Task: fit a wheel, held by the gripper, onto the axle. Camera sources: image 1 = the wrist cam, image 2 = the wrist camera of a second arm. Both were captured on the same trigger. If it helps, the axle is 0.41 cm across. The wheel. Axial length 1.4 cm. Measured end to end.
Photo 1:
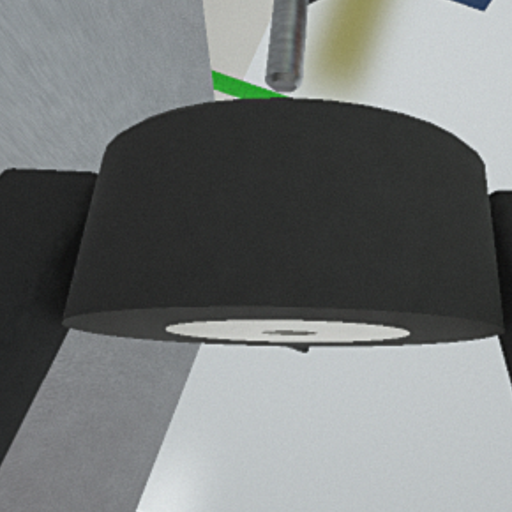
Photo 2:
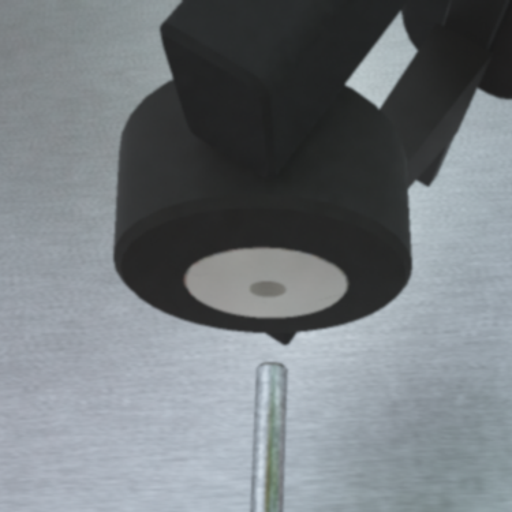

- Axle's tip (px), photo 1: [283, 86]
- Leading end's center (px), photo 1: [299, 173]
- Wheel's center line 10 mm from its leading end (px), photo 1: [292, 282]
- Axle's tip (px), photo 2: [272, 364]
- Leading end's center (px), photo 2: [267, 289]
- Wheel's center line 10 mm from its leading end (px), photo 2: [267, 217]
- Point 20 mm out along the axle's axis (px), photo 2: [277, 221]
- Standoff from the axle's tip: 9.2 mm
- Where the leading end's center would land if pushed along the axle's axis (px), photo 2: [265, 359]
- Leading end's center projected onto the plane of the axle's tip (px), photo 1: [304, 91]
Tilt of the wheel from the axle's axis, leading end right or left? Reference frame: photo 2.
Right
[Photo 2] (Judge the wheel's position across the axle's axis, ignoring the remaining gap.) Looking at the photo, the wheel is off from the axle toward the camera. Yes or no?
Yes
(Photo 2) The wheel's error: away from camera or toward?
Toward the camera.
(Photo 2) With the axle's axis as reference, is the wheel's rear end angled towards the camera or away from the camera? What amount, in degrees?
0°
